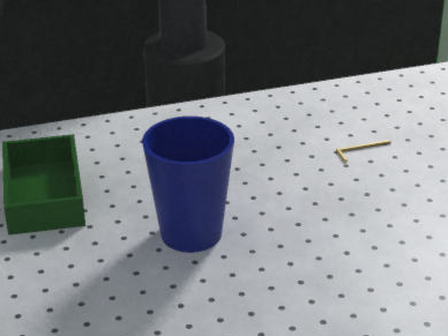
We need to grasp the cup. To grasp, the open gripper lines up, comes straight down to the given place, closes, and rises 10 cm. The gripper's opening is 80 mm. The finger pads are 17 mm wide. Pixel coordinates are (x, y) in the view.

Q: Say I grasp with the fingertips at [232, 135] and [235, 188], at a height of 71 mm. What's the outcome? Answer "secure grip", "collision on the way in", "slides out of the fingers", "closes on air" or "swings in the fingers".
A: slides out of the fingers
